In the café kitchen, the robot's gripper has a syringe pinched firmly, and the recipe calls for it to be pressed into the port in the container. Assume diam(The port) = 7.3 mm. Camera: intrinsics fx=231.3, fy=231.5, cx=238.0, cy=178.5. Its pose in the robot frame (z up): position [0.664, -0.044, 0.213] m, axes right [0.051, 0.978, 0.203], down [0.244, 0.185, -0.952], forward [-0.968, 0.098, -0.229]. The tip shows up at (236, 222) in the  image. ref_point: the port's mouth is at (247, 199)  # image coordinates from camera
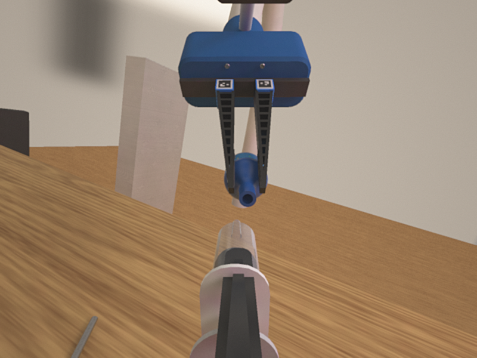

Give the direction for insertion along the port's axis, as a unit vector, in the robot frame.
[-1.00, 0.04, 0.07]
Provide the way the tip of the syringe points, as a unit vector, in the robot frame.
[-1.00, 0.05, 0.03]
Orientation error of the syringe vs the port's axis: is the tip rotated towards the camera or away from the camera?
away
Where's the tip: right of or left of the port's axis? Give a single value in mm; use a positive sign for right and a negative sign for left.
-7.8
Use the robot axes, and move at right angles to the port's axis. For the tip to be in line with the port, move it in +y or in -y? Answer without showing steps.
+y
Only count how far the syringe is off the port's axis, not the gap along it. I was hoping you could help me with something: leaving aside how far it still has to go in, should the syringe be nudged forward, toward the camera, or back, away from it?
forward
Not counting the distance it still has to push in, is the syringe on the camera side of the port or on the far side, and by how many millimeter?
On the far side, 12.8 mm.
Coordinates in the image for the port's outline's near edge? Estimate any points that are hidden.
(247, 193)
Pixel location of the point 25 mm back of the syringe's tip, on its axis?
(236, 243)
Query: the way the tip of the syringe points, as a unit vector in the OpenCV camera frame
[0.00, -0.26, 0.96]
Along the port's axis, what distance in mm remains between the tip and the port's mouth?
8.4 mm
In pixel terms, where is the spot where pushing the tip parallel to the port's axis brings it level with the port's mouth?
(236, 216)
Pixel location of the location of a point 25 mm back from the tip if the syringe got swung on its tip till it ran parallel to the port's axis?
(236, 245)
